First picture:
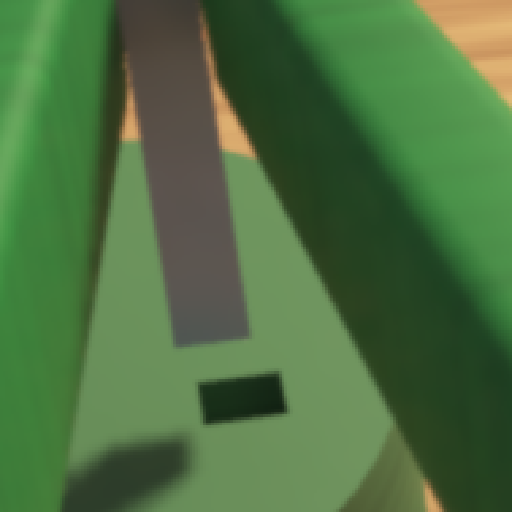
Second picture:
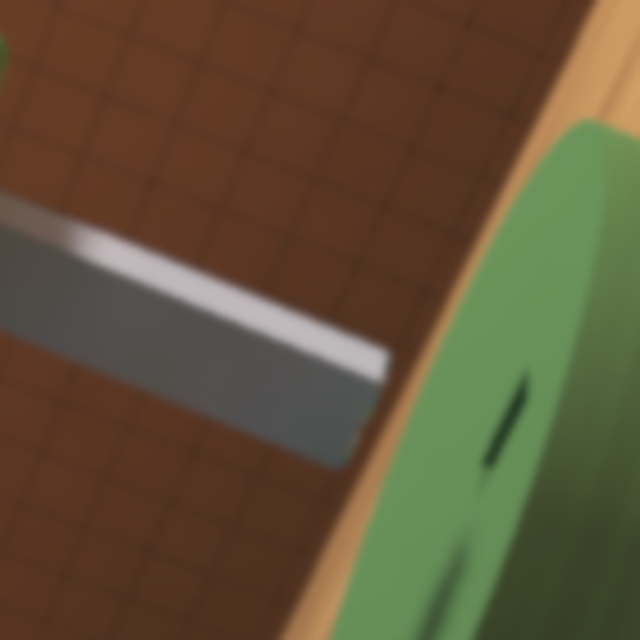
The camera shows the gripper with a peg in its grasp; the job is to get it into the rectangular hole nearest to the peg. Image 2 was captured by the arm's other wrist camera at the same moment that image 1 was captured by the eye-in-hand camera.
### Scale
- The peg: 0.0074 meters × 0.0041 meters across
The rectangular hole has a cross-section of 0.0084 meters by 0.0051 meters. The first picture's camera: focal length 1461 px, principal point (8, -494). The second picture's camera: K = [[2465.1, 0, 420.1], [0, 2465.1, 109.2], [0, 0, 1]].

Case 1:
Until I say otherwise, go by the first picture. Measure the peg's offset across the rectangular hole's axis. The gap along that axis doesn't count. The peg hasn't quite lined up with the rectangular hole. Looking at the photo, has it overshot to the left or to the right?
It has overshot to the left.

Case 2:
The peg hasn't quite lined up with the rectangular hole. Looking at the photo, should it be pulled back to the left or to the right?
It should be pulled back to the right.

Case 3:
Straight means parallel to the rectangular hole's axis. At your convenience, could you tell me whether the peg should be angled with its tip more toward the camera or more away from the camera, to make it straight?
Away

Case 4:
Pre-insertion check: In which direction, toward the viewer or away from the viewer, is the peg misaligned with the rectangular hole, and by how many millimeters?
Toward the viewer, 0.7 mm

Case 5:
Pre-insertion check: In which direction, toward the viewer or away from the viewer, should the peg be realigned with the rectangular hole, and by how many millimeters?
Away from the viewer, 0.7 mm
